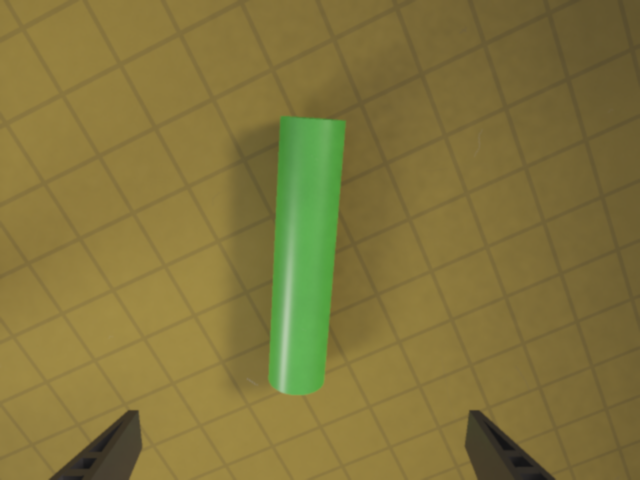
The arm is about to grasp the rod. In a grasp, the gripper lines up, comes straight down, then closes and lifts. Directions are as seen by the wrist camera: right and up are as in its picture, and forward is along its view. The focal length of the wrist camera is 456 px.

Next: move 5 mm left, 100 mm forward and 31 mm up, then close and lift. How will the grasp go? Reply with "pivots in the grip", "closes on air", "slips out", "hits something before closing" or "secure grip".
slips out

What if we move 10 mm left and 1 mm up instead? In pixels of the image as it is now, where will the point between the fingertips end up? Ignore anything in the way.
(275, 425)

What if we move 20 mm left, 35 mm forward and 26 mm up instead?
(258, 329)
